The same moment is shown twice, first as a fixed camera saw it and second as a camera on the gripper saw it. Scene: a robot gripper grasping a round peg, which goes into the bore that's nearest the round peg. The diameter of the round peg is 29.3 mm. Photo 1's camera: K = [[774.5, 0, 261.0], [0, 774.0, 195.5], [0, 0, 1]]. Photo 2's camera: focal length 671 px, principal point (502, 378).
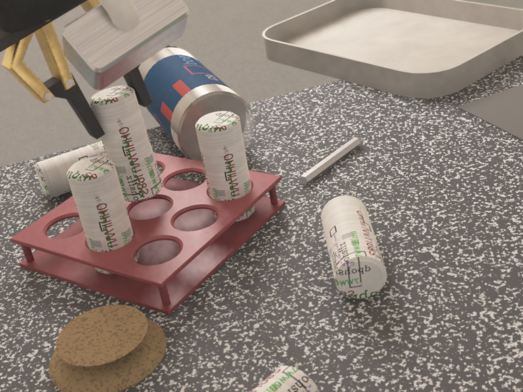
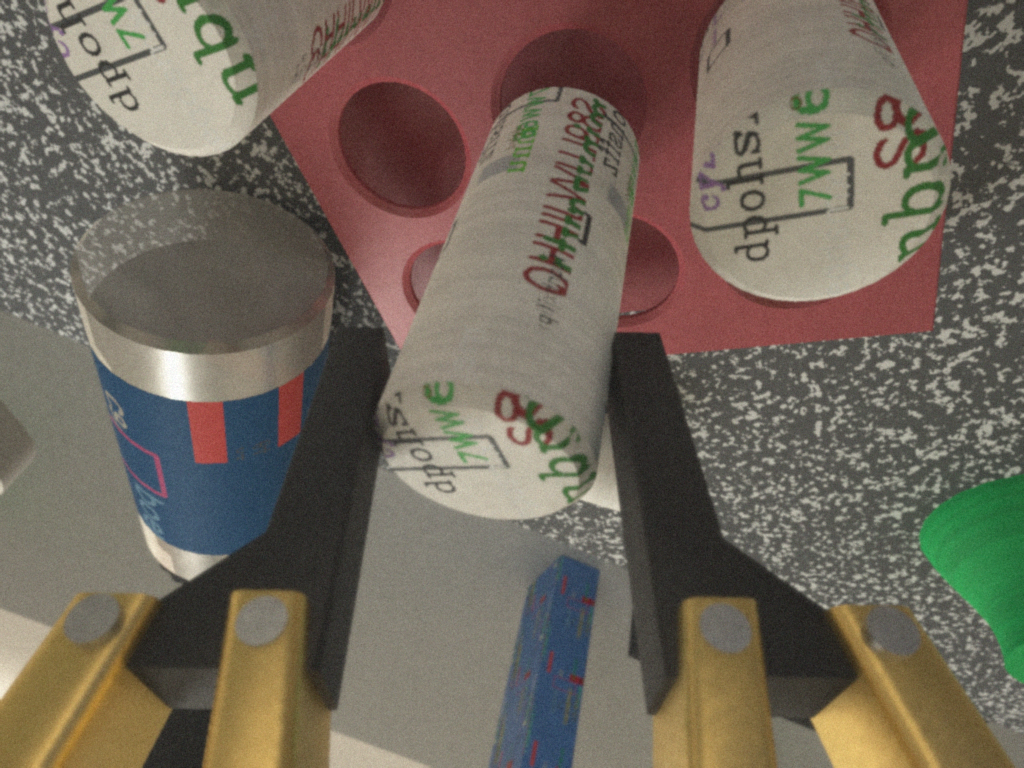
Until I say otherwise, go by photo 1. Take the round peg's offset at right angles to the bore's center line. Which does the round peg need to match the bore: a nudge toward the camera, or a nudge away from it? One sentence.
It needs a nudge toward the camera.
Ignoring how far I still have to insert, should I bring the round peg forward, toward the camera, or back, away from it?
I should bring it forward.
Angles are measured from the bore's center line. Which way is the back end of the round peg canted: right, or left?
It's canted left.
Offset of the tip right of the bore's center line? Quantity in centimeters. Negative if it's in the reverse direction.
-0.2
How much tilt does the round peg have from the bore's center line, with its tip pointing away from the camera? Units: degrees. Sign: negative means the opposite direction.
-4
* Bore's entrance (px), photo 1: (149, 206)
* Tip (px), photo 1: (142, 192)
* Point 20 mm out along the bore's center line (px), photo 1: (143, 180)
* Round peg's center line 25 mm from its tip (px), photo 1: (132, 159)
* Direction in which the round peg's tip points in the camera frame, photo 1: [0.21, 0.87, 0.44]
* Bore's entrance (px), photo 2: (570, 111)
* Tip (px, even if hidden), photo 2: (563, 156)
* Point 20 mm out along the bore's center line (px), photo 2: (553, 159)
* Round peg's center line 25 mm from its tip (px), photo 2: (541, 237)
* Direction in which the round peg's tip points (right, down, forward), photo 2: [0.20, -0.76, 0.62]
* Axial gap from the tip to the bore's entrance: 0.9 cm
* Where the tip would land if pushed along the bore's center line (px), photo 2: (570, 134)
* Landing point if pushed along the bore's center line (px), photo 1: (145, 204)
